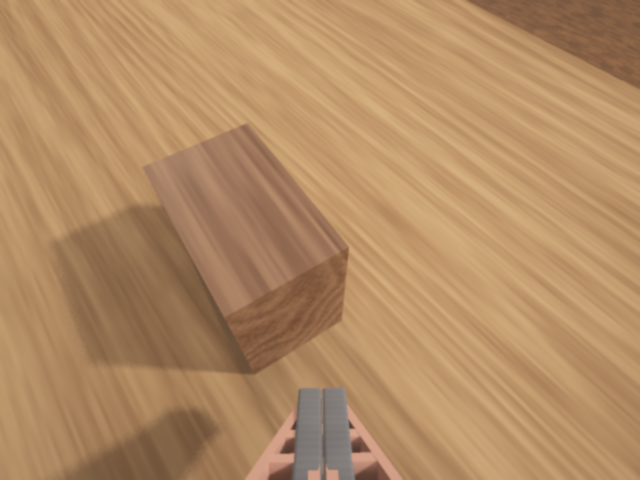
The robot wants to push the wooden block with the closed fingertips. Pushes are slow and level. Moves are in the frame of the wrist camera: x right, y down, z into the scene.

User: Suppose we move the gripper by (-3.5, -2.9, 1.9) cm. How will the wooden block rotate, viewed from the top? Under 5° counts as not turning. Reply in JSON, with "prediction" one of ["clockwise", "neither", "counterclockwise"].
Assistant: {"prediction": "clockwise"}
